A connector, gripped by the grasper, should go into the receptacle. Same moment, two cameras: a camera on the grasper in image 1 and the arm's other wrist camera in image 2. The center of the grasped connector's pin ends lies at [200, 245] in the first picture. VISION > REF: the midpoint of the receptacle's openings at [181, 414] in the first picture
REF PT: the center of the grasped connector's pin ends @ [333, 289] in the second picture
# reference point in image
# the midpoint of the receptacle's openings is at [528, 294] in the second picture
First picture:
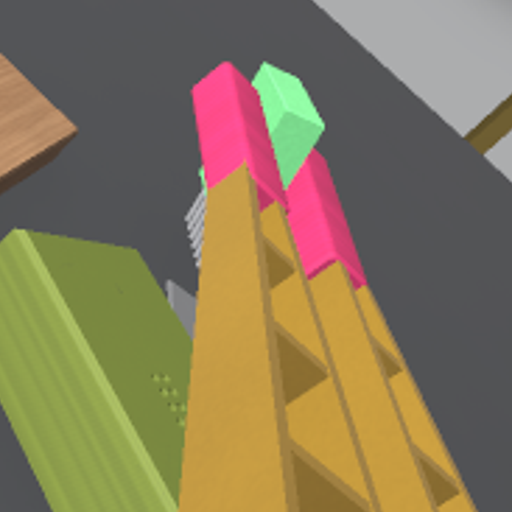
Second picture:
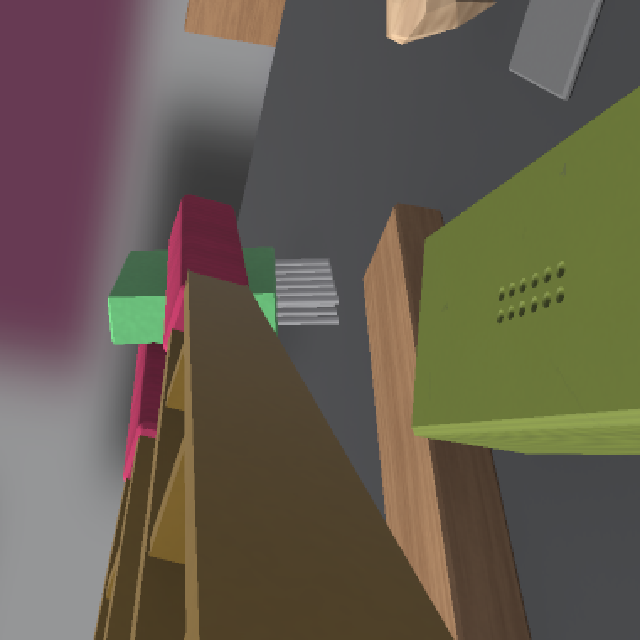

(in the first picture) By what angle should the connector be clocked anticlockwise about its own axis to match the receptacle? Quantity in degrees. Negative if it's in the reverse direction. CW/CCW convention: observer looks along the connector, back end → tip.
34.2
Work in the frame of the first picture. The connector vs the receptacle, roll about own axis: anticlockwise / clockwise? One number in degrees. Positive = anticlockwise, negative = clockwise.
-34.2
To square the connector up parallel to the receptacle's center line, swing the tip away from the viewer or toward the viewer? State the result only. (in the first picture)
toward
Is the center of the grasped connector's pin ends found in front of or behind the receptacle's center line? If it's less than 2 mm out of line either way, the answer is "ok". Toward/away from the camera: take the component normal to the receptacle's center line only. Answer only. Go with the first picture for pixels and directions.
behind
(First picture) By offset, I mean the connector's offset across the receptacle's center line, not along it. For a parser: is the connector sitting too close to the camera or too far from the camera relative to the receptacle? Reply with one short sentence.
It is too far from the camera.
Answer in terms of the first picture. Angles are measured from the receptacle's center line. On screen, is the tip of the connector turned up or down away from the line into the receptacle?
down
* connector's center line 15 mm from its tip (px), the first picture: [250, 162]
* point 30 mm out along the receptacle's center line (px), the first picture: [330, 279]
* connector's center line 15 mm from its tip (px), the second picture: [213, 292]
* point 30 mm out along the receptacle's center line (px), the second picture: [242, 247]
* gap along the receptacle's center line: 16.2 mm
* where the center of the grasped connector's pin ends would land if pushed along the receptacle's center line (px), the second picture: [459, 309]
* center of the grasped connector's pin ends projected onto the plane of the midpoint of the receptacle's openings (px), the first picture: [129, 314]
